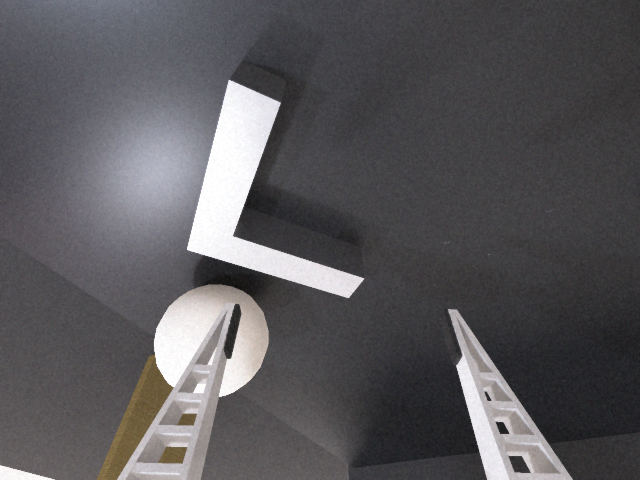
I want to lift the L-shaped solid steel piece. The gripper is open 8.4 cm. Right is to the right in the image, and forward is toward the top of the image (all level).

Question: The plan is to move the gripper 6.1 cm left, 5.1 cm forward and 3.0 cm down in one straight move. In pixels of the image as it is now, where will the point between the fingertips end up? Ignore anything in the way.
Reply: (187, 165)

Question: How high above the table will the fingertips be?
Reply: 4.2 cm

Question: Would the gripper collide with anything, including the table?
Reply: No.
